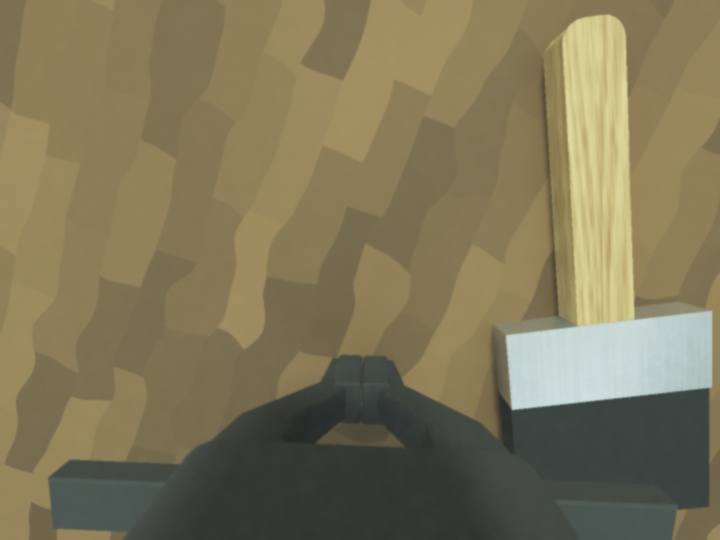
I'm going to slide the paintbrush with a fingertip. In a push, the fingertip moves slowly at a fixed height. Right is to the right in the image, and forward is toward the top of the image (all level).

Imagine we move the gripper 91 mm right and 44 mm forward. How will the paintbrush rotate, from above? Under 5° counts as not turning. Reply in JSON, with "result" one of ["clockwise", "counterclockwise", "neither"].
{"result": "clockwise"}
